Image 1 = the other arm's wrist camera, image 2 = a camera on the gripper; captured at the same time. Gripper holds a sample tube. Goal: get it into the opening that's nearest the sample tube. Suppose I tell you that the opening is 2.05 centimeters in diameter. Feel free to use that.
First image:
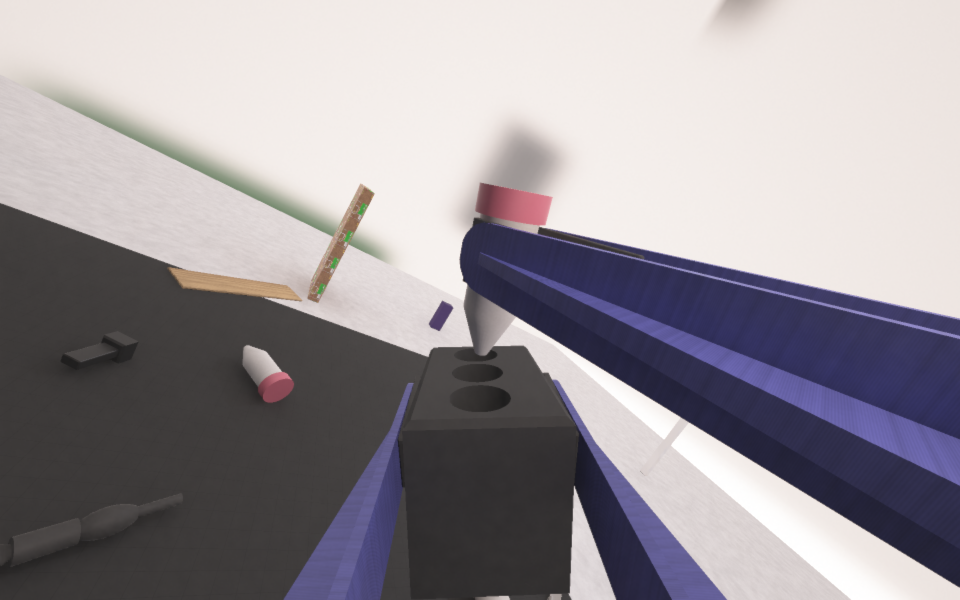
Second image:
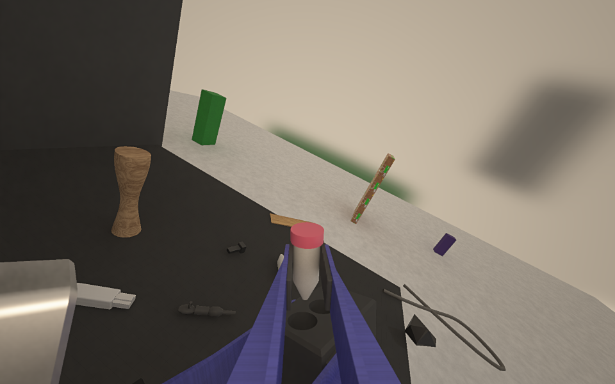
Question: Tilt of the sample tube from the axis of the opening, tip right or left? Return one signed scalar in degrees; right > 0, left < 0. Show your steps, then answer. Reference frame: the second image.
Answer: Tip at (305, 297)
50 mm back along its center line: (307, 232)
If it were straight, that would be at (305, 225)
The difference has a component of 1.5 px right
At about 1.53 px/mm, that's 1.5 / 1.53 = 1.0 mm
Its rear end leans asin(1.0 / 50) = 1° that way, so its tip points left
Answer: -1
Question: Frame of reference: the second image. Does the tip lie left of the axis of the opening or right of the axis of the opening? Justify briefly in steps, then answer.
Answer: Tip at (305, 297), opening at (302, 320)
Gap along the axis ≈ 14.9 mm
Pushed straight in, it lands at (305, 319)
Its miss has a component of 2.5 px right
Scale that way ≈ 1.46 px/mm
Offset = 2.5 / 1.46 = 1.7 mm
Answer: Right
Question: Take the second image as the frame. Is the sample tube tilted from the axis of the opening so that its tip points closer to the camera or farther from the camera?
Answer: Farther
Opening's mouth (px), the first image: (479, 397)
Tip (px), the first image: (480, 352)
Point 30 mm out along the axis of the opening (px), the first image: (478, 308)
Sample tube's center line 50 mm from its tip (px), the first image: (514, 197)
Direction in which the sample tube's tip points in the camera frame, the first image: [-0.18, 0.92, 0.34]
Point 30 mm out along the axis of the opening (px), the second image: (302, 276)
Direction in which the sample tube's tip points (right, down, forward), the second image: [-0.03, 0.96, 0.29]
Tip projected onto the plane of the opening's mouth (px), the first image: (481, 394)
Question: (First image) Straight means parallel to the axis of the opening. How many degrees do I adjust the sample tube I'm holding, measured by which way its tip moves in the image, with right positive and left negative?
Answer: 11°
